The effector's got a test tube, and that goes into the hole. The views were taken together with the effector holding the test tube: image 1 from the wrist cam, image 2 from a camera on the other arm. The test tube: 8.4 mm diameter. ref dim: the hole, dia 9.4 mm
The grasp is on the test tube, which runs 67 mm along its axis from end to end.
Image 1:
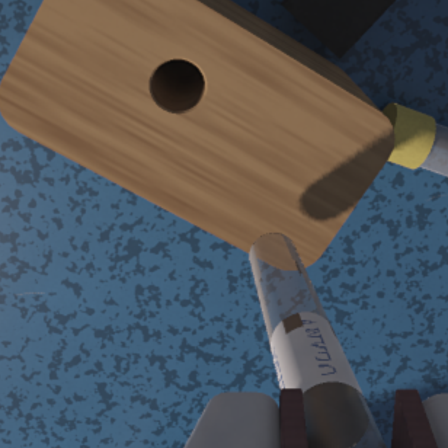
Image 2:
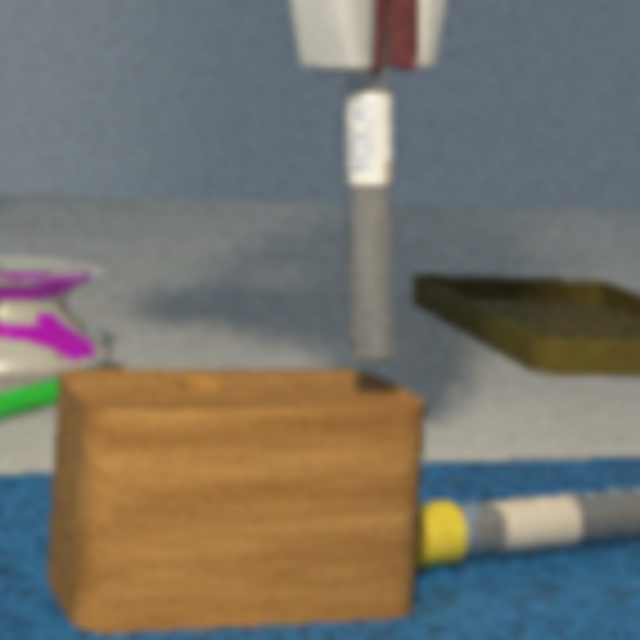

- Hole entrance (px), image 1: (178, 85)
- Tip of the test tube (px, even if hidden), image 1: (272, 253)
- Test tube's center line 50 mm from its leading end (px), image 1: (329, 417)
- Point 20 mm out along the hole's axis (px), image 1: (172, 116)
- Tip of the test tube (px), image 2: (374, 359)
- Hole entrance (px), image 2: (201, 384)
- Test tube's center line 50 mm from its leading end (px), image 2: (369, 97)
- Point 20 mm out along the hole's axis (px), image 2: (207, 281)
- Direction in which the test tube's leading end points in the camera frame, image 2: [0.02, 1.00, -0.06]
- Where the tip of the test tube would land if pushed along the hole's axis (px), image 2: (371, 400)
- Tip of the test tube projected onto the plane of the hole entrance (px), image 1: (268, 234)
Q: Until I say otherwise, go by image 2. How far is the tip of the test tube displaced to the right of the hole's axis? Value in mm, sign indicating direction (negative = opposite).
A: 32.5
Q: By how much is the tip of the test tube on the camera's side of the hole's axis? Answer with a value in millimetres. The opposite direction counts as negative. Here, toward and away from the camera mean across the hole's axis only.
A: 5.8
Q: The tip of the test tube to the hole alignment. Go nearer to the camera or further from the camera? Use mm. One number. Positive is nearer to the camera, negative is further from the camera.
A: -5.8
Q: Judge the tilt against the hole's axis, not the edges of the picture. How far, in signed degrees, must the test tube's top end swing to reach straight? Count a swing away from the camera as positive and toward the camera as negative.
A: -6°
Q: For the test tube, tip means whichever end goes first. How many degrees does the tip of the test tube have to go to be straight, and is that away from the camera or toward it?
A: 6°, away from the camera
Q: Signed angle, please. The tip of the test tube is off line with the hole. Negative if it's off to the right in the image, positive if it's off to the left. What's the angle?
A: -5°
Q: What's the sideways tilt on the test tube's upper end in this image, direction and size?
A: Left, 5°
